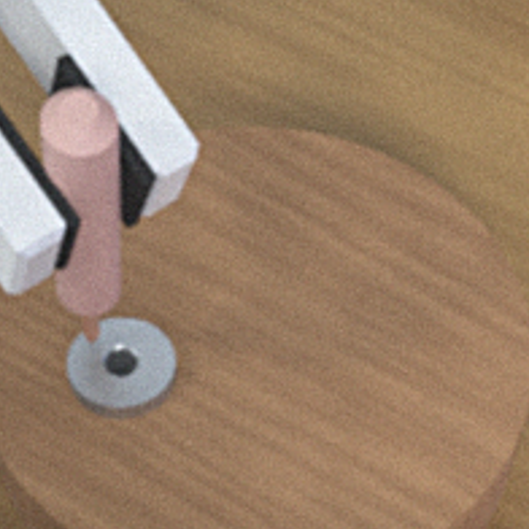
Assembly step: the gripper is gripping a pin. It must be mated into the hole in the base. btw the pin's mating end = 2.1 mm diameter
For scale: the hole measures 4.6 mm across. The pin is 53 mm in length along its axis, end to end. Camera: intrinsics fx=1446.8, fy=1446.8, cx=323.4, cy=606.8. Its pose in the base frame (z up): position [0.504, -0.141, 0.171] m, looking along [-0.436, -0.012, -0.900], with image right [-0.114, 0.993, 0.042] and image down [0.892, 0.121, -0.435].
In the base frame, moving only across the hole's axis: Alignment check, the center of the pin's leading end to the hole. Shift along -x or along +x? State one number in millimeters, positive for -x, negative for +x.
-2
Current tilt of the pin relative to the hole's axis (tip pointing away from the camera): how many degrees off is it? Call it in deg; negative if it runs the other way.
10.8
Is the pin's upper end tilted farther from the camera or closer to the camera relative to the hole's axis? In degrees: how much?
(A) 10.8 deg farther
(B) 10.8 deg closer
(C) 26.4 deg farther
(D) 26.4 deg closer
B
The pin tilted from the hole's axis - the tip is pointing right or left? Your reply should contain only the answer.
Left
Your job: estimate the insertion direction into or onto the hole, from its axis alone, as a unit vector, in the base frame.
[0.00, 0.00, -1.00]
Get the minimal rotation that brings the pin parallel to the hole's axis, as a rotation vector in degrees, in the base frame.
[6, -9, 0]
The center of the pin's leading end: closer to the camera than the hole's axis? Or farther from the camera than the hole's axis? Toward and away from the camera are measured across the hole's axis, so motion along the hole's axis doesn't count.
Farther
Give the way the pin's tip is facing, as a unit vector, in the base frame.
[-0.16, -0.11, -0.98]
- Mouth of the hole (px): (121, 361)
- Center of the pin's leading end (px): (92, 343)
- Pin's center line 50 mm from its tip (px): (79, 127)
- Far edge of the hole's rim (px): (118, 347)
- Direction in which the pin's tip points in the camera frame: [-0.13, 0.27, 0.95]
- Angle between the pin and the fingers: 78.8 deg
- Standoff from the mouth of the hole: 0 mm
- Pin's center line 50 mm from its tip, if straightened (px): (42, 55)
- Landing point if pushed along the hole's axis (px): (92, 344)
